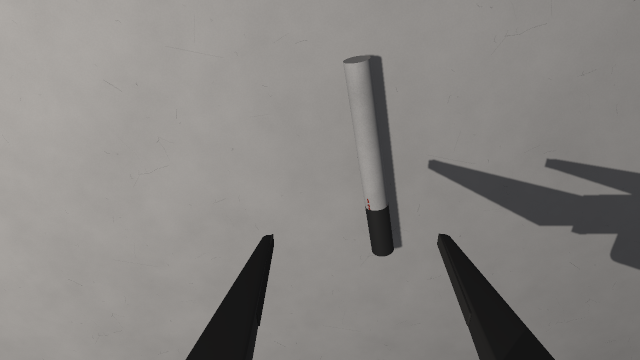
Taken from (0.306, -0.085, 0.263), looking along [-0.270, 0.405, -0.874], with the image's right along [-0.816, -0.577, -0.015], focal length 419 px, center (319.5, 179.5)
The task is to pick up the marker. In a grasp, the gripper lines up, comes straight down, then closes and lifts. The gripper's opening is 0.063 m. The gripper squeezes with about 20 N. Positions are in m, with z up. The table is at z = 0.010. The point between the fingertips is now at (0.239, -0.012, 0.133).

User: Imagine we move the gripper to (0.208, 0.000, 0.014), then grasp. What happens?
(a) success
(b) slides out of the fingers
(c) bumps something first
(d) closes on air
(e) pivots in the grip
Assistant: a

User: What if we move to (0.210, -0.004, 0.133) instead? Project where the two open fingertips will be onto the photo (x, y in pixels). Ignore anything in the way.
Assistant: (322, 285) and (475, 285)

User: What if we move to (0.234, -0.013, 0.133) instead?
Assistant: (286, 244) and (449, 243)

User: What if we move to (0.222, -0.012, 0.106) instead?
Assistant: (312, 221) and (452, 220)

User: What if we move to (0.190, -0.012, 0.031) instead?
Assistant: (358, 177) and (458, 176)

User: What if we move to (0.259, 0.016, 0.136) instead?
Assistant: (194, 265) and (354, 265)

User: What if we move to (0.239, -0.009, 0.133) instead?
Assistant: (269, 245) and (431, 244)

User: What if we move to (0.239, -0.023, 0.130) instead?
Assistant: (289, 215) and (455, 214)

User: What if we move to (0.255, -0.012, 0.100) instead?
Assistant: (252, 177) and (394, 176)
